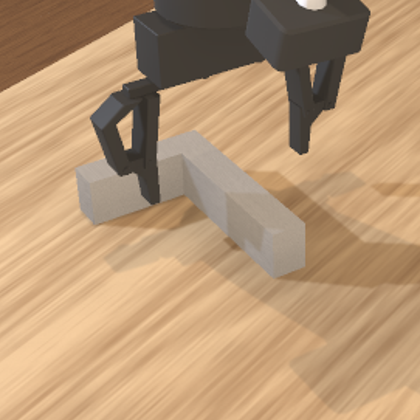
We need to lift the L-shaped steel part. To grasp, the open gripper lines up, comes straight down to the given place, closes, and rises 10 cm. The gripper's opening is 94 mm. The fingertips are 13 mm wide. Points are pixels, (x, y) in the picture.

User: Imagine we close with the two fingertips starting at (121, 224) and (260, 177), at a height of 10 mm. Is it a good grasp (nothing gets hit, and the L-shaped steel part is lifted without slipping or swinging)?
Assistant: Yes.
